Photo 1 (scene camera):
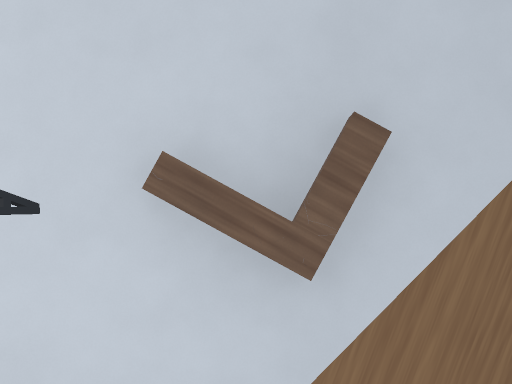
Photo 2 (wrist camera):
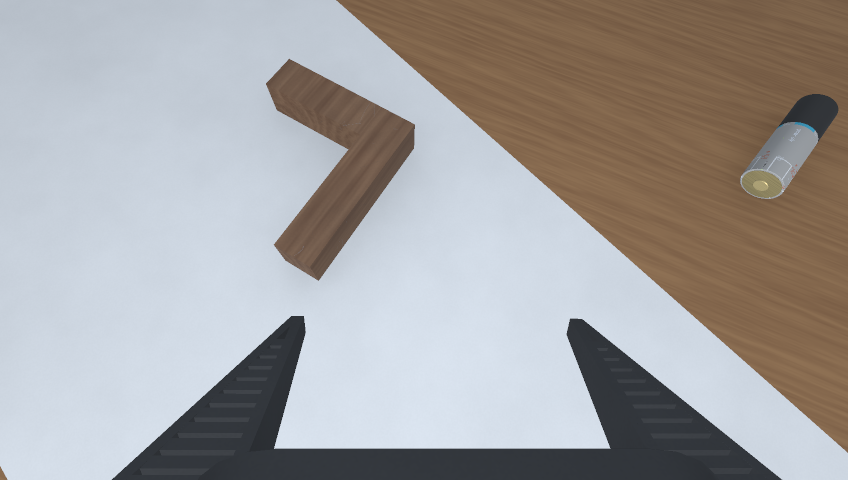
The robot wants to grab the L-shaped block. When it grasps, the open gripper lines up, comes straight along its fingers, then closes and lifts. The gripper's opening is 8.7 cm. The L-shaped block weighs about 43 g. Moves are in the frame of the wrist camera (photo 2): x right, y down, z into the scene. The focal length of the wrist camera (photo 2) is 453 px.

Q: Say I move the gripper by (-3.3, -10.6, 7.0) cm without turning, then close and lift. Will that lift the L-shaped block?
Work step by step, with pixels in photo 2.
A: Open fingertips: (274, 76) and (455, 80)
Their height above the table: 4.6 cm
Way in: clear.
Between the pads: nothing. They close 2.7 cm to the side of it.
Answer: No

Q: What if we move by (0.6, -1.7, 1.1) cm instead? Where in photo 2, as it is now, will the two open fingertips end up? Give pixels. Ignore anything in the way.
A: (330, 268) and (575, 271)

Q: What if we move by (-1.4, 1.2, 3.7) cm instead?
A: (293, 337) and (506, 339)

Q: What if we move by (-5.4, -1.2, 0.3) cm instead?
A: (143, 286) and (405, 289)
